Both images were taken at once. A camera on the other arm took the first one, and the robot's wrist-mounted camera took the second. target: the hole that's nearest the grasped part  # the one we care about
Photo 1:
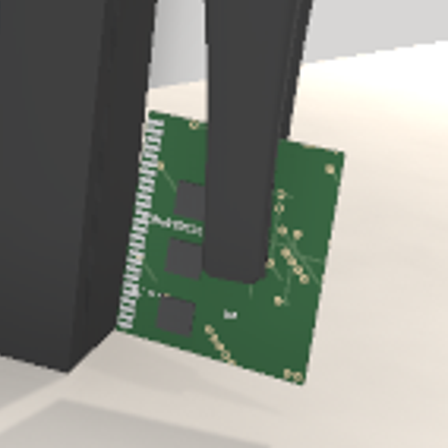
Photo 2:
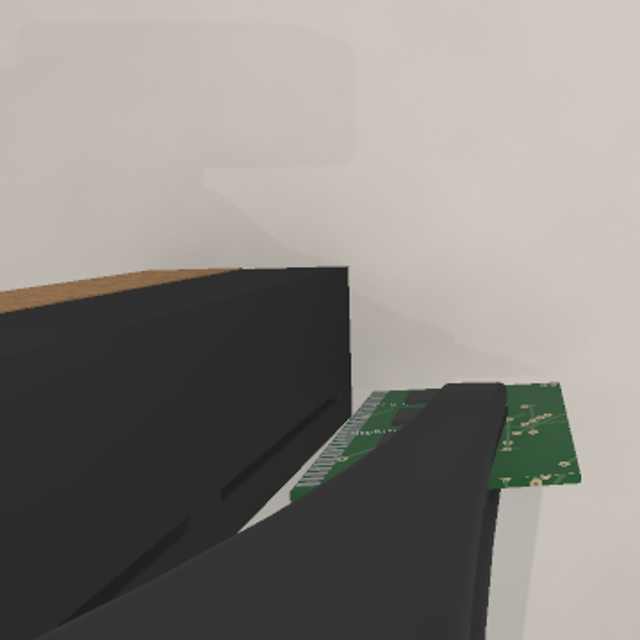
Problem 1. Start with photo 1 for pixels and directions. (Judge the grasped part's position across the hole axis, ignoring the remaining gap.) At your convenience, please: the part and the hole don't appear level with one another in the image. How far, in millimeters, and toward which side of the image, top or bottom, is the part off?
Toward the top, 1.2 mm
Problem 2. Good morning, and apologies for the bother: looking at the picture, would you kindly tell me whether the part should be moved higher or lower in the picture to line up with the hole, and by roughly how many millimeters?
Lower, by 1.2 mm
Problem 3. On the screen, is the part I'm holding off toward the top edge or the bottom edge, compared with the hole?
top
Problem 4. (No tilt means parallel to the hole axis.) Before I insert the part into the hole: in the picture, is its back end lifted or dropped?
Dropped
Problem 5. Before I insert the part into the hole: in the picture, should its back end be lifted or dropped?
Lifted
